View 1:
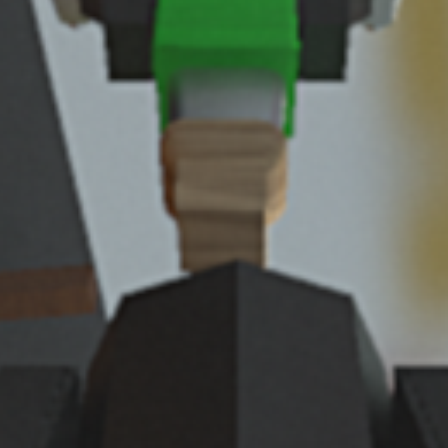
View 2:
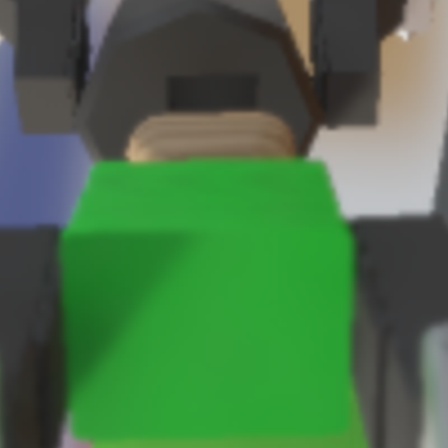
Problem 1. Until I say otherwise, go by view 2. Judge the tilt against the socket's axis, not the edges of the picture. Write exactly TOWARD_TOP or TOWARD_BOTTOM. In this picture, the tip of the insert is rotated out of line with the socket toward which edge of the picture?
TOWARD_BOTTOM
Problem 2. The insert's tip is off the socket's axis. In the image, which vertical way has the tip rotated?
Down
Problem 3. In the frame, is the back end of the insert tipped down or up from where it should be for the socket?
up
